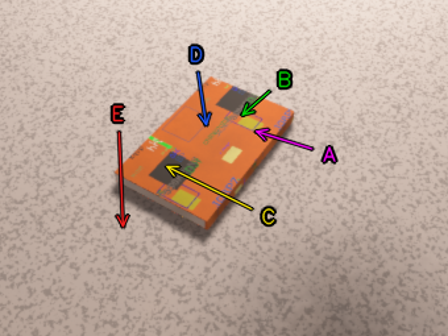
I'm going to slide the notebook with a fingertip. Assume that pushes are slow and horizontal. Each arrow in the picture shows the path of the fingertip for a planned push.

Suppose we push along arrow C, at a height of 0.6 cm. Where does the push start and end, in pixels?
From (251, 209) to (167, 166)

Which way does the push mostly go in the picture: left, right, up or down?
left

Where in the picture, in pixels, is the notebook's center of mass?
(209, 144)

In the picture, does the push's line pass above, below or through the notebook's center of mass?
Below it

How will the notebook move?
It slides, and turns clockwise by about 40° (seen from above).
